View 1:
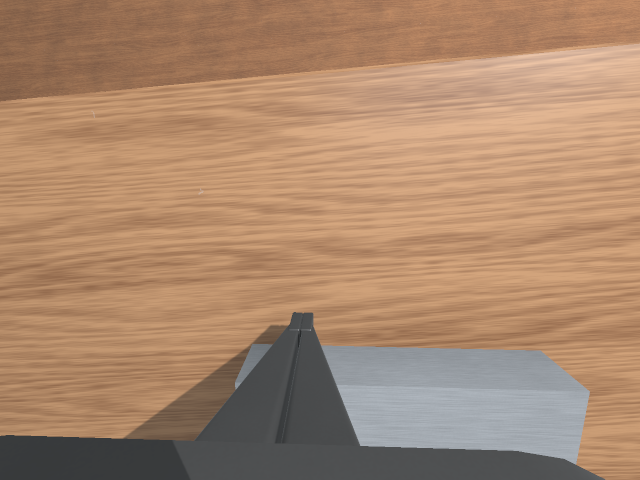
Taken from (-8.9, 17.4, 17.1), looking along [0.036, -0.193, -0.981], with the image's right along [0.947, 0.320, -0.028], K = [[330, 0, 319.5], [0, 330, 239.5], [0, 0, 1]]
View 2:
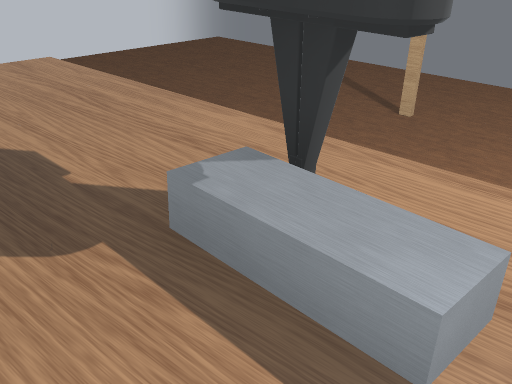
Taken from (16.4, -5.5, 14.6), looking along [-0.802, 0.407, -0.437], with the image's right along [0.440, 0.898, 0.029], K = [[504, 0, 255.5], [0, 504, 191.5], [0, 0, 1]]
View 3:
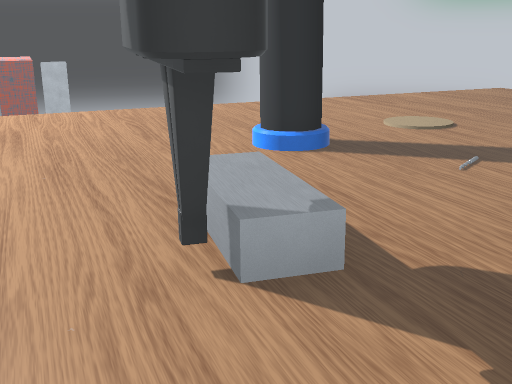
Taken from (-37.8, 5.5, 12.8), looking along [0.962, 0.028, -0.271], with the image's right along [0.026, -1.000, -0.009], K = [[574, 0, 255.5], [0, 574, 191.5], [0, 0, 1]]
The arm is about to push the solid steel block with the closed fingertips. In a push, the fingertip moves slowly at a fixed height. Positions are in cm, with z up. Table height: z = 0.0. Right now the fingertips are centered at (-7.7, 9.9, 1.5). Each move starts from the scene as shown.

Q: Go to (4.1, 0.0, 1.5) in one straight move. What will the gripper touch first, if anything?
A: The solid steel block

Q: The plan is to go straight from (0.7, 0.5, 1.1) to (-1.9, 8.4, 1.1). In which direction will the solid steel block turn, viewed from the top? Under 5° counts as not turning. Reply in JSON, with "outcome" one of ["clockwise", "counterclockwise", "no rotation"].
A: {"outcome": "no rotation"}

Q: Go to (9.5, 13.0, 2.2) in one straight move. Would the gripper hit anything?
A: Yes

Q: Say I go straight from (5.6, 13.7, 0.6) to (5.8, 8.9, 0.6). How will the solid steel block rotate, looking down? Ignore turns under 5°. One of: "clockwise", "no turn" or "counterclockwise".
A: clockwise

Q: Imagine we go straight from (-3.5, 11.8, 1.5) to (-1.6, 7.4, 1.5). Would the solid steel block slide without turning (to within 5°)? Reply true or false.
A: true

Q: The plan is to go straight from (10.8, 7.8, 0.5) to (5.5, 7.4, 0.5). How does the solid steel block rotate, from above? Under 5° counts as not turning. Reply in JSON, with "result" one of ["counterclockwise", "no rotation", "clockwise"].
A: {"result": "no rotation"}

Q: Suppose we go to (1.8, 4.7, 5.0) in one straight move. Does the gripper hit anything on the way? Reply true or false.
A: true

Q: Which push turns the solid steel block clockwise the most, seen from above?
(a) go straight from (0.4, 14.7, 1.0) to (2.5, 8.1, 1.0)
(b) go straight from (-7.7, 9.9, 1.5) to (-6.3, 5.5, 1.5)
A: (a)

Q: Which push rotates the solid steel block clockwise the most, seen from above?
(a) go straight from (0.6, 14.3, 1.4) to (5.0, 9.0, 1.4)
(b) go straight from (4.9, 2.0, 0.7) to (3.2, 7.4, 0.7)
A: (a)

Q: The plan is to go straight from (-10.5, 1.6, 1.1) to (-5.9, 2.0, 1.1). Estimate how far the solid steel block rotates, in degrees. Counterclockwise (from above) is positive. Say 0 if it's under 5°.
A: 8

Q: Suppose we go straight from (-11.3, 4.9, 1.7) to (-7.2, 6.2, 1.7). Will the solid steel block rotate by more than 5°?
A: No

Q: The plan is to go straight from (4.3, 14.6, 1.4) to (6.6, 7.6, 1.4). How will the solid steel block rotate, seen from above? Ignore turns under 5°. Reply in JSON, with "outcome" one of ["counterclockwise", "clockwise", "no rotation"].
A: {"outcome": "clockwise"}

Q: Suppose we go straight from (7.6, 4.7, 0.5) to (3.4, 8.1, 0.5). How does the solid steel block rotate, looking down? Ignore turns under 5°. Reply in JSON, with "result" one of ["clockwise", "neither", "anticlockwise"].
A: {"result": "anticlockwise"}

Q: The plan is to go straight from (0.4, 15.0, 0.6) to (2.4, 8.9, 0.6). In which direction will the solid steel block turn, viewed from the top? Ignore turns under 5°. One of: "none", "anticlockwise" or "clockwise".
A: clockwise

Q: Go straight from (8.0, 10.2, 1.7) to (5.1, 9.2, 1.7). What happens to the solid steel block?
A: It slides along with almost no turn.

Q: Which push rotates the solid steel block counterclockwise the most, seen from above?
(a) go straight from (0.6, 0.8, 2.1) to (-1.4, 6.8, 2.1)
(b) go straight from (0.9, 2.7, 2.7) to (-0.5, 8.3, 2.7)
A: (b)
